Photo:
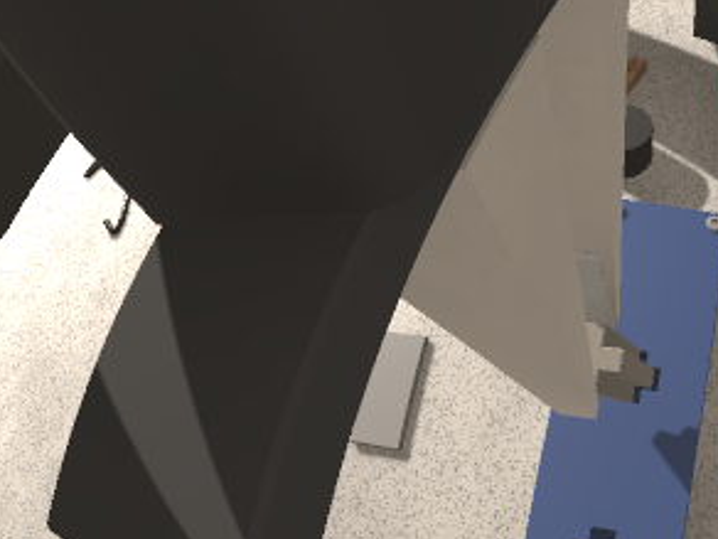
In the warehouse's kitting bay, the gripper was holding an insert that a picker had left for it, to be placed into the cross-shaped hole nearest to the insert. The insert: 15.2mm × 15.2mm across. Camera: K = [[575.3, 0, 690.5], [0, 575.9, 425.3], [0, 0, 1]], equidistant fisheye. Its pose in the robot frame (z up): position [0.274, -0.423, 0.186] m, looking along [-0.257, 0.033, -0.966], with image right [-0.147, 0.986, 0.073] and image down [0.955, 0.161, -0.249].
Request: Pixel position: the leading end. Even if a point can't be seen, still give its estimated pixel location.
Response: [627, 375]
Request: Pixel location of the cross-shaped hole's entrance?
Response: [631, 375]
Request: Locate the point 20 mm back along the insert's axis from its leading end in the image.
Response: [610, 367]
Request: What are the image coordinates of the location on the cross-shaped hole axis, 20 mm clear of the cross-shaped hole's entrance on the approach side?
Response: [629, 351]
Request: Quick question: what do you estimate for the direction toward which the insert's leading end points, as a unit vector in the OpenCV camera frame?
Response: [0.10, 0.01, 0.99]
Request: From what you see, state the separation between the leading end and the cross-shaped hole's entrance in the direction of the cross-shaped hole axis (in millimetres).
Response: 12.8 mm
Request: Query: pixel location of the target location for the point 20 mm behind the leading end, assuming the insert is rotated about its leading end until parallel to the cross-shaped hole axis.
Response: [624, 348]
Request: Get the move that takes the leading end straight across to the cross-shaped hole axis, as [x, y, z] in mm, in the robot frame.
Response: [-4.5, 0.1, 0.0]
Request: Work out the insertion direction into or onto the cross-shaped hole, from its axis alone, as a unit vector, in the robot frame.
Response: [0.00, 0.00, -1.00]
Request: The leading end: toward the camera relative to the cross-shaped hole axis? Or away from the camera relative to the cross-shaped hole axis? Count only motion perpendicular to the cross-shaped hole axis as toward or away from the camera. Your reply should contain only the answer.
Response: Toward
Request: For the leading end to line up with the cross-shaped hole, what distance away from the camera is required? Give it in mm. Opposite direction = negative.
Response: 4.3
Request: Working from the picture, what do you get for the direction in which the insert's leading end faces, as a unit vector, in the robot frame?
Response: [-0.26, 0.13, -0.96]
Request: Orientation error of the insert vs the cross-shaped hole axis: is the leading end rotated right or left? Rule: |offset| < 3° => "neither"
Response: Right
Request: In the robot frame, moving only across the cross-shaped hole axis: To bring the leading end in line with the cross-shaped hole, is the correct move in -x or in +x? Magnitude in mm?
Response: -x, 4.5 mm
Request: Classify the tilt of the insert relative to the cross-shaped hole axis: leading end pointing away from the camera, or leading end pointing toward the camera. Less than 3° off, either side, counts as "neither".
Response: Away
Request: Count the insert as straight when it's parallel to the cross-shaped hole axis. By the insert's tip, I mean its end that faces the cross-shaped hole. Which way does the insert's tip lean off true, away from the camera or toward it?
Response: Away
